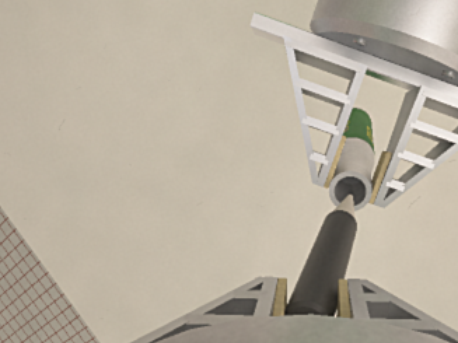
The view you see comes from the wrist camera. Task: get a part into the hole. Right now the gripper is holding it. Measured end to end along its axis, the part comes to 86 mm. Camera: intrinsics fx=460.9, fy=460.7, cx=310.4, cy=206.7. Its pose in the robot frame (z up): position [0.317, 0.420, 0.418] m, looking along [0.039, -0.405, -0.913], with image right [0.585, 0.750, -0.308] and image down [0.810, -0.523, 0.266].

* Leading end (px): (350, 197)
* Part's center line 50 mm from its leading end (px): (330, 254)
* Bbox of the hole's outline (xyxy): [334, 176, 366, 206]
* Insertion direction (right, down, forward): [0.10, -0.37, 0.92]
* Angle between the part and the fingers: 10 degrees
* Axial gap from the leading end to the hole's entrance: 2.5 mm
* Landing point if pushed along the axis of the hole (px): (350, 195)
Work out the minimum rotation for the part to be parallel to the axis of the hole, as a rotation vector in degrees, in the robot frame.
[-4, 4, 0]
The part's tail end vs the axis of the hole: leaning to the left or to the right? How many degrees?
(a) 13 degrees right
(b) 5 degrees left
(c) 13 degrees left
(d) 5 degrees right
b
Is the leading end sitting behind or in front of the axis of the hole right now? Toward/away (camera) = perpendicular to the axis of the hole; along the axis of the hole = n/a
Behind
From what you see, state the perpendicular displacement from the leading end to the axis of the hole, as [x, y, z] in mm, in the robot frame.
[-1.2, 0.9, 0.2]
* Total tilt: 5 degrees
